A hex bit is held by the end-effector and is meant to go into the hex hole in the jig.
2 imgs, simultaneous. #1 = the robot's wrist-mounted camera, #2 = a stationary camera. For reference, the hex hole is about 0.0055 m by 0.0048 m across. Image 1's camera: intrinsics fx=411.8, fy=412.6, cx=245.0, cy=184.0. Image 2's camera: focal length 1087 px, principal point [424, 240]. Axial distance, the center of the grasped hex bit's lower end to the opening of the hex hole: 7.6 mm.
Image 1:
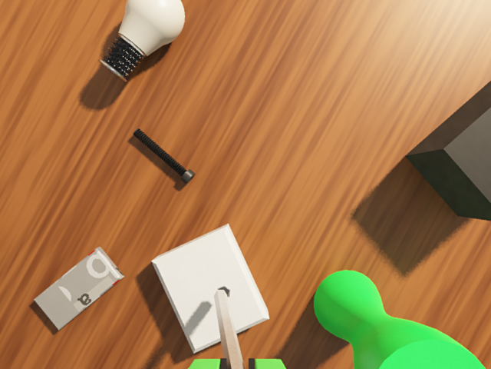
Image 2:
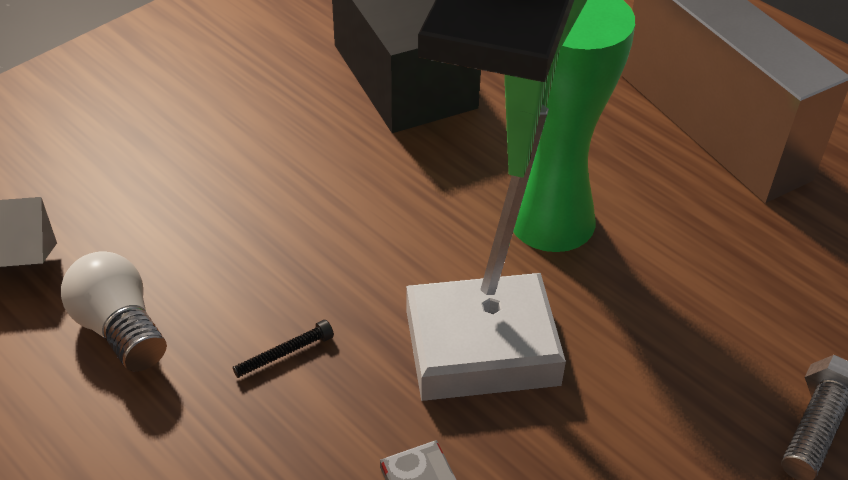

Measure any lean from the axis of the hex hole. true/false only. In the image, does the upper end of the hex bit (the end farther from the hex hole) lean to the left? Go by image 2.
false
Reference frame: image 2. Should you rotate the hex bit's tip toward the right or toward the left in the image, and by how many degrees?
Toward the right, 8°
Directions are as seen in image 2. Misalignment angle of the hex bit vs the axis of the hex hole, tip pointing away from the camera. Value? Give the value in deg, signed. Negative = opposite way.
-7
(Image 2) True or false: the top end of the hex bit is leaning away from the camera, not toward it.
True
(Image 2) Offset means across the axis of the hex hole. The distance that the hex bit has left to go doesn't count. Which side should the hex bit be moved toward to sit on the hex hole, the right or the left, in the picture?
right
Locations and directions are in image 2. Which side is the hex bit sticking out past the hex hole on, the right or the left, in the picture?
left
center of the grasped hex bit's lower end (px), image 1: [220, 295]
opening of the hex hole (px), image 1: [223, 293]
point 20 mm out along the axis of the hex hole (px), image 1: [220, 308]
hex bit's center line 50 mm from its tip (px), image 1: [234, 365]
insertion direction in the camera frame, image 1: [0.00, 0.00, 1.00]
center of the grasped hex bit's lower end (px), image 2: [488, 290]
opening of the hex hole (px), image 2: [491, 306]
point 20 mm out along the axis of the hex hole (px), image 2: [496, 261]
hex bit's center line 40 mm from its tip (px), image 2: [518, 184]
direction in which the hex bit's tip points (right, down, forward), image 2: [-0.16, 0.74, 0.65]
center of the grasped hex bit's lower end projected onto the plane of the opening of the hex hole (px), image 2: [486, 306]
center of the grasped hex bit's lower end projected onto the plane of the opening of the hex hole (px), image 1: [221, 290]
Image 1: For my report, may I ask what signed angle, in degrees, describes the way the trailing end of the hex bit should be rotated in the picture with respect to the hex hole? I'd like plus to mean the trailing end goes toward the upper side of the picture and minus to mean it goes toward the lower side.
+7°
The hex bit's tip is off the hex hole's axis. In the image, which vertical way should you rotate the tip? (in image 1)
Down
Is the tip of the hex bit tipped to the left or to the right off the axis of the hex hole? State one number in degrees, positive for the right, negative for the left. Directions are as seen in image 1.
-8
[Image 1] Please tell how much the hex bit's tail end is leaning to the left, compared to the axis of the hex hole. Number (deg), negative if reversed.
-8
